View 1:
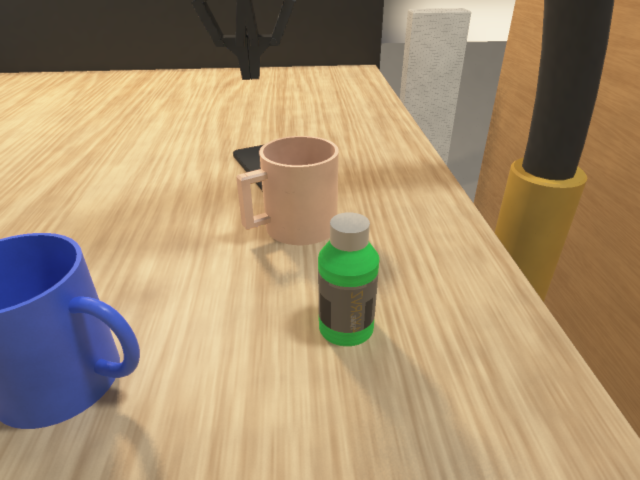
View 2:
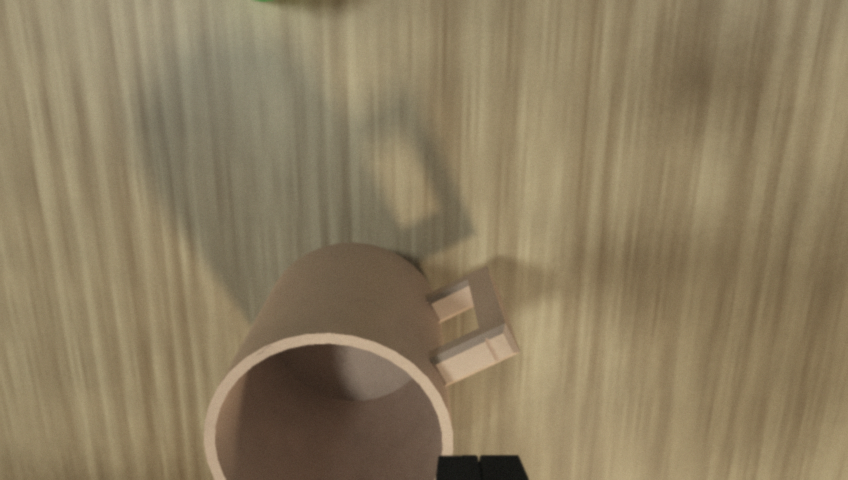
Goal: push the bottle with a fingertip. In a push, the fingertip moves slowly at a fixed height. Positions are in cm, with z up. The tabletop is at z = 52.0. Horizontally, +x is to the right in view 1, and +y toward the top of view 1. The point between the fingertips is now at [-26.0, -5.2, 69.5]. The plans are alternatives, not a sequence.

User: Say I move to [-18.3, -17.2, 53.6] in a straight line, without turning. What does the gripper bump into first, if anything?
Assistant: The bottle

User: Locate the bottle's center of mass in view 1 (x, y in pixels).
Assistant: [347, 285]

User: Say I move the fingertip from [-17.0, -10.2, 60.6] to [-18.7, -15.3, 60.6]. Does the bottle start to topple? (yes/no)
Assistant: yes
